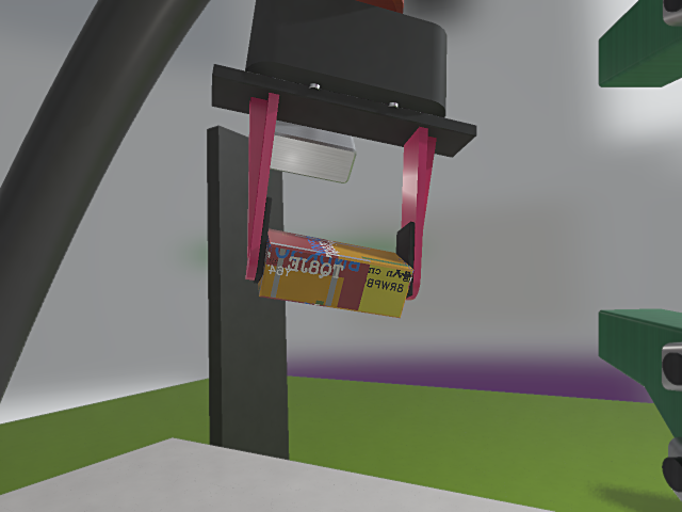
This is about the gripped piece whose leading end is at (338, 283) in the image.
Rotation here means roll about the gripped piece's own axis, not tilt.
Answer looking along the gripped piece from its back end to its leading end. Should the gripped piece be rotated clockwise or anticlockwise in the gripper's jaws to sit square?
Clockwise

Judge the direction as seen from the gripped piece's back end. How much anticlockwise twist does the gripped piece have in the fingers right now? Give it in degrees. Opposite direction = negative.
2
